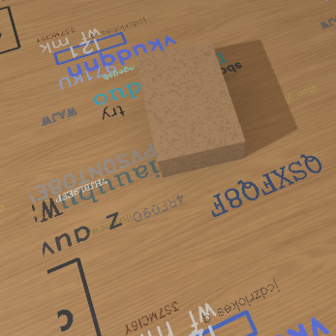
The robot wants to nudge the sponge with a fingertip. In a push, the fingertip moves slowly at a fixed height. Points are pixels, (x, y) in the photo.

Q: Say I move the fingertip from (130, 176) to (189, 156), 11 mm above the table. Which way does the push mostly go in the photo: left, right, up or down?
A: right

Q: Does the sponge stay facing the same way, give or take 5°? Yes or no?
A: No
